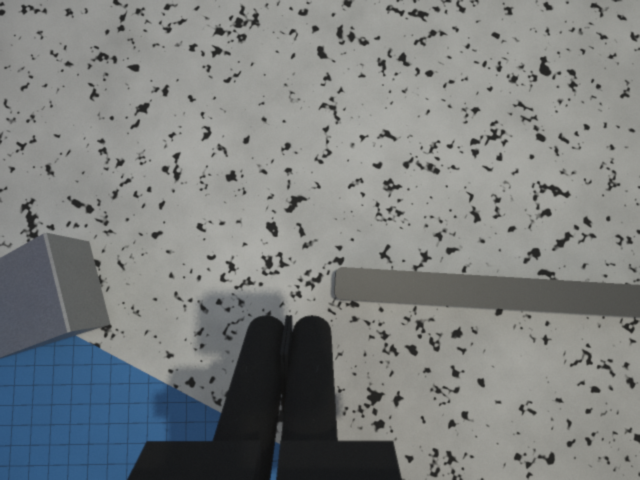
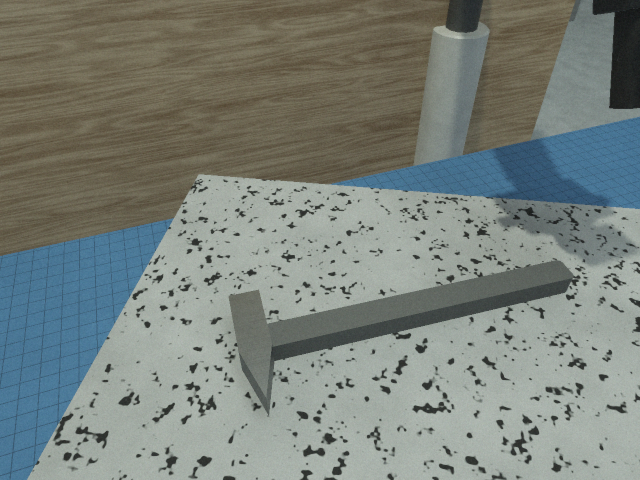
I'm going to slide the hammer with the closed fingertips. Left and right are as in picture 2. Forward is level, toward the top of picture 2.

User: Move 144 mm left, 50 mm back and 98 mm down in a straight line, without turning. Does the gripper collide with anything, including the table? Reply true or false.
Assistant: false
